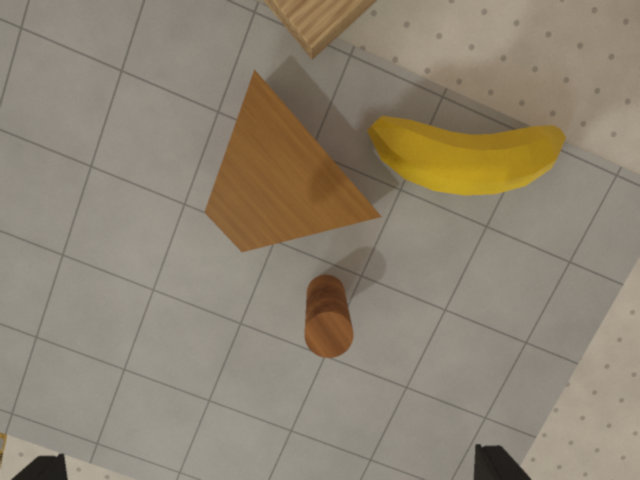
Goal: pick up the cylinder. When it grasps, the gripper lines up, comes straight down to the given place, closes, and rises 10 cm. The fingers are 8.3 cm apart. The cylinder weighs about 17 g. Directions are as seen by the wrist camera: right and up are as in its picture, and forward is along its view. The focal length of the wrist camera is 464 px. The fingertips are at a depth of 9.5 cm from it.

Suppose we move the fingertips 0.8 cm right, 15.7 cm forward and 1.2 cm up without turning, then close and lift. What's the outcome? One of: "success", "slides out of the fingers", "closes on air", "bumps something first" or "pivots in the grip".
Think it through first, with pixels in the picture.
Open fingertips: (239, 306) and (392, 303)
Their height above the table: 3.1 cm
Way in: clear.
The fingers overlap it by 3.3 cm from their tips.
Width at the pads: 2.3 cm
Once gripped, the pads press on it head-on.
Weight: about 17 g
Center of mass: (327, 311), 0.4 cm horizontally from the middle of where it's gripped
The pads can hold that.
Answer: success

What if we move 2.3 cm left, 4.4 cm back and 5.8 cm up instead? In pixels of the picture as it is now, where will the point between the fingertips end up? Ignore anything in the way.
(23, 138)

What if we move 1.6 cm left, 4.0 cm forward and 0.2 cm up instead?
(231, 393)

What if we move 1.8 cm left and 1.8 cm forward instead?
(206, 433)
